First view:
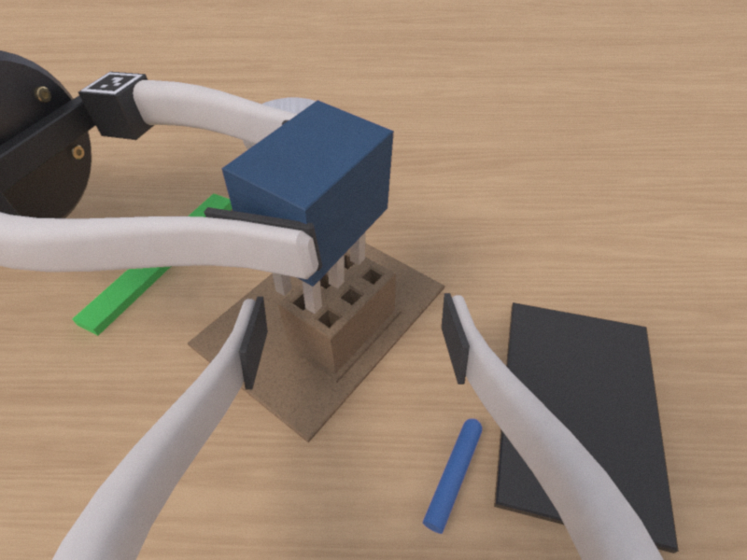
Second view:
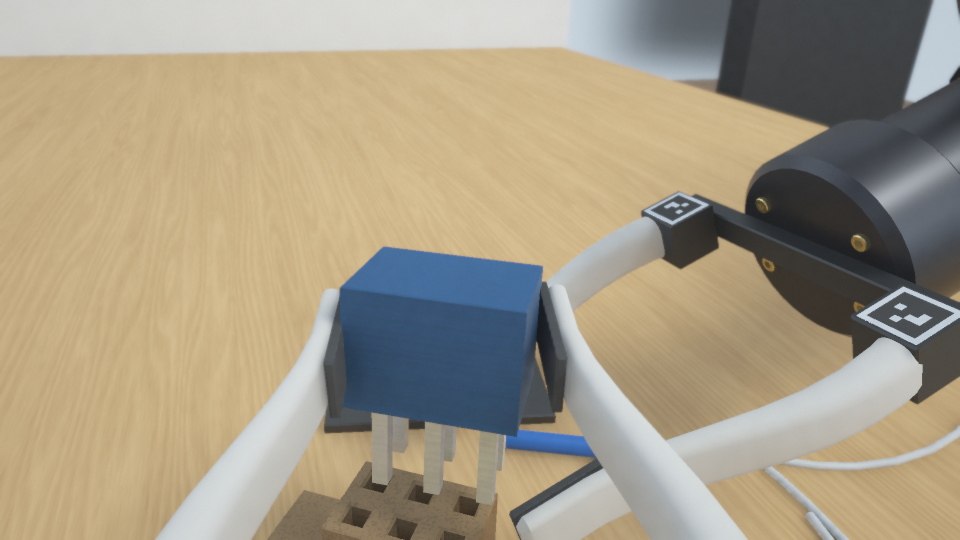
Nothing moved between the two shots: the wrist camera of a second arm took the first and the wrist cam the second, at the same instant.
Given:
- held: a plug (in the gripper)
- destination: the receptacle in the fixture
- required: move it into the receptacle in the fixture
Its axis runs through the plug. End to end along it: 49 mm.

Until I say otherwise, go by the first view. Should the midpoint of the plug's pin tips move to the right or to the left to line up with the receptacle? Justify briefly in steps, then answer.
Tip at (321, 274), receptacle at (338, 287)
Gap along the axis ≈ 13.5 mm
Pushed straight in, it lands at (325, 300)
Its miss has a component of 14.0 px to the left
Scale that way ≈ 2.83 px/mm
Offset = 14.0 / 2.83 = 4.9 mm
Answer: right
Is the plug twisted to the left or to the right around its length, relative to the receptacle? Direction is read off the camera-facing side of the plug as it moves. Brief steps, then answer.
Across its tip, its midline runs from (303, 264) to (341, 285)
Matched to the receptacle, that would run from (304, 263) to (339, 286)
So it's rolled about 5° to the right
Answer: right
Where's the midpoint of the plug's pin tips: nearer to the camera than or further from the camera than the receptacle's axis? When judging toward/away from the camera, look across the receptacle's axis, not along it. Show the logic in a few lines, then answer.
The first view: tip at (321, 274), receptacle at (338, 287)
The second view: tip at (440, 471), receptacle at (412, 509)
Let g be the gap along the axis, d the offset away from the first view's camera, and s the offset to the right in the first view
s ≈ -5.0 mm
In the first view it looks 5.0 mm out along the axis: 0.65 g + 0.76 d + 0.02 s = 5.0
In the second view it looks 7.9 mm out along the axis: 0.71 g - 0.29 d + 0.64 s = 7.9
Solving: g = 13.6 mm, d = -4.9 mm
Answer: nearer
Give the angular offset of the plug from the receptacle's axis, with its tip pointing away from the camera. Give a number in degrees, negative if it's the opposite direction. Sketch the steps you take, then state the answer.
If it were straight, the plug would be seen about 42° from end-on
It's seen about 39° from end-on
Its rear end leans 42 - 39 = 3° nearer to the camera, so its tip points further from the camera
Answer: 3
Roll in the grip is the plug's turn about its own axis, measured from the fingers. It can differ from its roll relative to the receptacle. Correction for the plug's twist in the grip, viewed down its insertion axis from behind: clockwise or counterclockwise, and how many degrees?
Counterclockwise 15°
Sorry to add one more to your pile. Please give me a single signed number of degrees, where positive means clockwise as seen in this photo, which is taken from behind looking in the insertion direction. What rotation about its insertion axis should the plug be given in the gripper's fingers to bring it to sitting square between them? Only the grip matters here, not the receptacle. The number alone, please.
-15
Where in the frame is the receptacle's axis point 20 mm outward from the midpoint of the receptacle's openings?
(333, 248)
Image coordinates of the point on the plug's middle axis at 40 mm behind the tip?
(314, 178)
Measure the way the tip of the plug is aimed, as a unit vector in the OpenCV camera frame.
[-0.04, 0.62, 0.78]
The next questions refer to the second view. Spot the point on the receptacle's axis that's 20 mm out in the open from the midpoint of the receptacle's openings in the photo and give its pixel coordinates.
(411, 443)
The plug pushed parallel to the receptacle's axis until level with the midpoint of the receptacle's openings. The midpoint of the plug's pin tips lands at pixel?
(439, 515)
